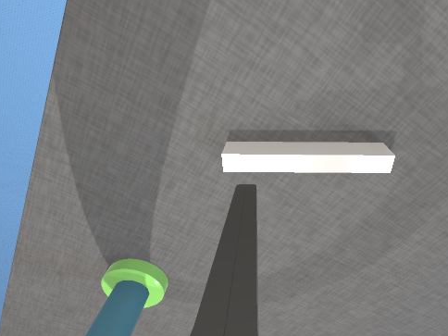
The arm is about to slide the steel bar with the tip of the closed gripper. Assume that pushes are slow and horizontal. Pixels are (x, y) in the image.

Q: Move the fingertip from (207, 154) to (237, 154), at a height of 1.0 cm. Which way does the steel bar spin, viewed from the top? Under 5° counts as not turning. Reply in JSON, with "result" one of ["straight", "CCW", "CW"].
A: {"result": "straight"}
